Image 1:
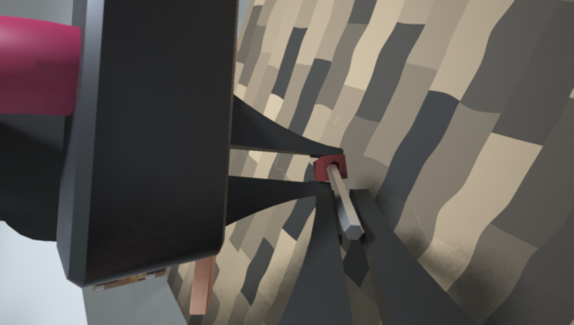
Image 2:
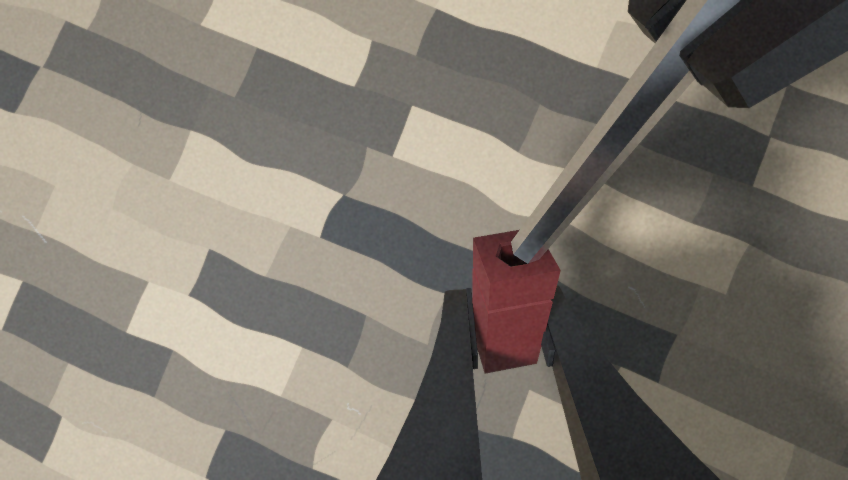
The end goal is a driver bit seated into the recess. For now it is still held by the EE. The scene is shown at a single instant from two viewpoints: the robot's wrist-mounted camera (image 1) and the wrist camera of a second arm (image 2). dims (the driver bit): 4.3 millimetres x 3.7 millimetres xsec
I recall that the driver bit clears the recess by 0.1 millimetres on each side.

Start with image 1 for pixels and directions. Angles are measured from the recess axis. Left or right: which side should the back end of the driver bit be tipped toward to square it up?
Right
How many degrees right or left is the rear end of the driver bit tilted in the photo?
6° left.
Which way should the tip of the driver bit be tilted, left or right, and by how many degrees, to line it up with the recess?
Left, 6 degrees
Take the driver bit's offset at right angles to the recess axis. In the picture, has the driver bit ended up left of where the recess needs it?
Yes
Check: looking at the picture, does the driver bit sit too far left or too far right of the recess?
Too far left
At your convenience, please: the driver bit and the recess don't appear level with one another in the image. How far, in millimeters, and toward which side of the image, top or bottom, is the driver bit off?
Toward the bottom, 0.8 mm
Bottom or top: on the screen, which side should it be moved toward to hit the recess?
top
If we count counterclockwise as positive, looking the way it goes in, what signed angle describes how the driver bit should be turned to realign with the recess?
-21°
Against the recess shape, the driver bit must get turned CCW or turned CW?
CW
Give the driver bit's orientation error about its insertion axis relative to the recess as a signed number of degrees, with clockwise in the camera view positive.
-21°
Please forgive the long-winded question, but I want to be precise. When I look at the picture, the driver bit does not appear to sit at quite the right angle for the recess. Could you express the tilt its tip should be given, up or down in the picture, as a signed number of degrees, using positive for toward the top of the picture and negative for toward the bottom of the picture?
-21°
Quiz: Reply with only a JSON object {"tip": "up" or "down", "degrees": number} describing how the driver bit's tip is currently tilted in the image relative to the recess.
{"tip": "up", "degrees": 21}
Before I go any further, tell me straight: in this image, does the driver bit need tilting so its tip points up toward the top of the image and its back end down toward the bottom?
No
